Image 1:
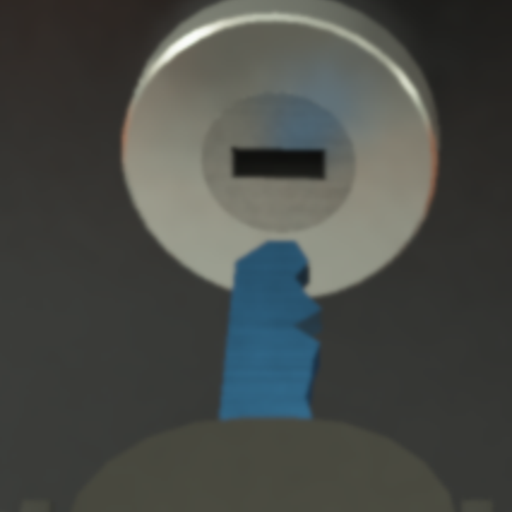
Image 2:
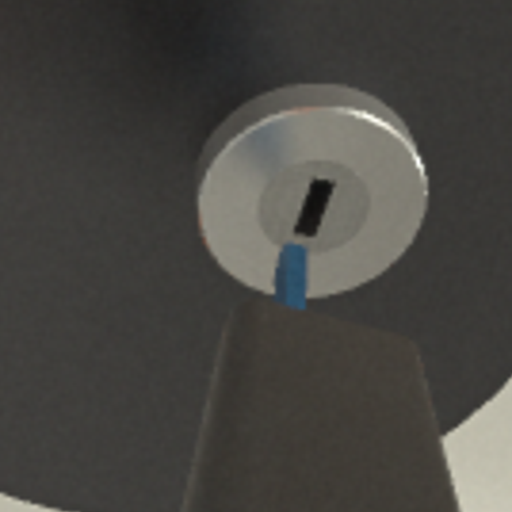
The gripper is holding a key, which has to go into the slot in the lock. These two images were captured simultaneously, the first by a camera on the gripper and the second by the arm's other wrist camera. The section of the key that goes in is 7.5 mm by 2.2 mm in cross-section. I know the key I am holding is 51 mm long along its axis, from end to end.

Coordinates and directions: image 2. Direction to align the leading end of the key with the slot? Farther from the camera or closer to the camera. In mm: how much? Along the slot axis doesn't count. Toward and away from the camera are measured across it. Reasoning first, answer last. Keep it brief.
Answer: Image 2: tip at (289, 254), slot at (313, 207)
Image 1: tip at (282, 250), slot at (278, 163)
Let g be the gap along the axis, d the offset away from image 2's camera, and s the offset to the right in image 2
s ≈ -3.9 mm
In image 2 it looks 4.4 mm out along the axis: 0.58 g + 0.82 d + 0.01 s = 4.4
In image 1 it looks 7.0 mm out along the axis: 0.43 g - 0.59 d - 0.68 s = 7.0
Solving: g = 8.9 mm, d = -0.9 mm
Answer: Farther, 0.9 mm
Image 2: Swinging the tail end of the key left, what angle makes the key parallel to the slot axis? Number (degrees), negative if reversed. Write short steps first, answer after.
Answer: Tip at (289, 254)
10 mm back along its center line: (286, 309)
If it were straight, that would be at (301, 308)
The difference has a component of 14.5 px left
At about 9.26 px/mm, that's 14.5 / 9.26 = 1.6 mm
Its tail end leans asin(1.6 / 10) = 9° that way, so its tip points right
Answer: -9
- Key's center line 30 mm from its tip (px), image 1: (265, 494)
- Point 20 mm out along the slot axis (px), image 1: (253, 271)
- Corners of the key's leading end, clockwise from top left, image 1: (268, 239), (295, 239), (295, 261), (269, 261)
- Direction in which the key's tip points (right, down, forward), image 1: [0.00, -0.57, 0.82]
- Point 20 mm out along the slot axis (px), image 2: (339, 311)
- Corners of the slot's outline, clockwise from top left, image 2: (312, 177), (336, 181), (315, 237), (292, 233)
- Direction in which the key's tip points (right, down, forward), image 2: [0.00, -0.57, 0.82]
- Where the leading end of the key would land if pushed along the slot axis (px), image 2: (280, 209)
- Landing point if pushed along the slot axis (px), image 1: (292, 203)
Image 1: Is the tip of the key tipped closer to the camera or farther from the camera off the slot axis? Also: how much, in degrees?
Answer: Closer, 8°
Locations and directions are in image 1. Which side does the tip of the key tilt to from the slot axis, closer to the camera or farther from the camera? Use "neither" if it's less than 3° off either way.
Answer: Closer
